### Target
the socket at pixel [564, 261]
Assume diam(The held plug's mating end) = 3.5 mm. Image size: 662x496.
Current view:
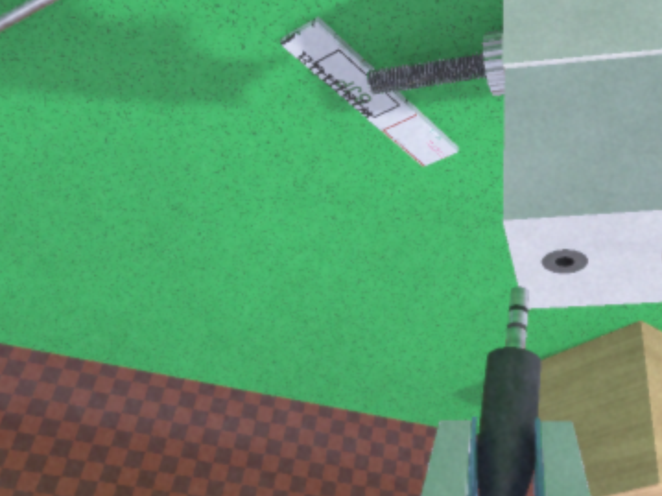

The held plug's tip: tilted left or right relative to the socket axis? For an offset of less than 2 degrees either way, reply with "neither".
Right
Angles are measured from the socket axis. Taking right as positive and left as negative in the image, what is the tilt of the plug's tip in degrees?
4°
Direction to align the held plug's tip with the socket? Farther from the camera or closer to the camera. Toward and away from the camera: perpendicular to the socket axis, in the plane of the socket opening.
Farther
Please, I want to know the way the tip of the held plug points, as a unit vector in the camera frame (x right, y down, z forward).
[0.10, -0.75, 0.66]
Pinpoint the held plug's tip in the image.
(520, 289)
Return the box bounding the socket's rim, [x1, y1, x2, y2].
[554, 256, 574, 266]
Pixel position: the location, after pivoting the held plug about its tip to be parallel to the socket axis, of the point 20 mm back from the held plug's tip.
(520, 395)
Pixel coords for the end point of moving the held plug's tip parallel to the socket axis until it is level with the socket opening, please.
(519, 242)
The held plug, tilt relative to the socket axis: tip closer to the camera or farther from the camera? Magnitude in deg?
3 degrees farther
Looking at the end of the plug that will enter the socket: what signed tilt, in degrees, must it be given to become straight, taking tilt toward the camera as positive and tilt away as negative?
3°
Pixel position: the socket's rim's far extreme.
(564, 266)
